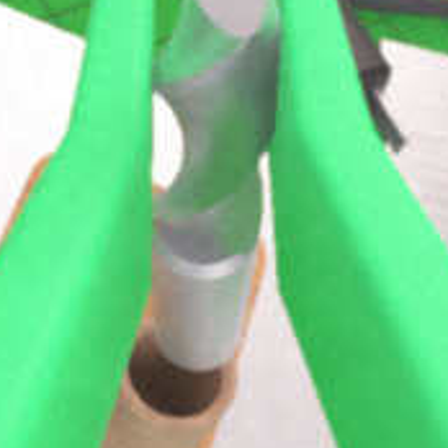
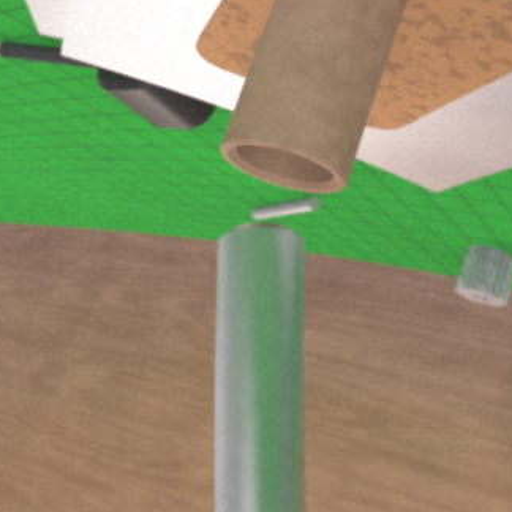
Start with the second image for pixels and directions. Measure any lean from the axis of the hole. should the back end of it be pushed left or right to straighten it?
left
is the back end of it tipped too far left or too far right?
right
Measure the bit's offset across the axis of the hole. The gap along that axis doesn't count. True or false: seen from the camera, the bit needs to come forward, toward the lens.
True
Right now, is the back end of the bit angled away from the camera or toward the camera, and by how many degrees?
Toward the camera, 12 degrees
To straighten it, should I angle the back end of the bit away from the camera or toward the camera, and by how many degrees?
Away from the camera, 12 degrees
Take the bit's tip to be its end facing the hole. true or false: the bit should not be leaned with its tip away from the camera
true
